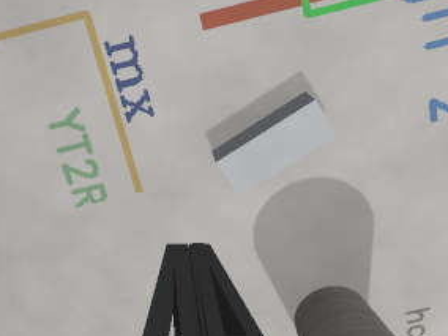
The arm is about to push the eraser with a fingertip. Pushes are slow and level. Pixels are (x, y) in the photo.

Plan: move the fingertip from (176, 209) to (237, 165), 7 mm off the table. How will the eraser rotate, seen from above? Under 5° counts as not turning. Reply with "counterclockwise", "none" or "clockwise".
none
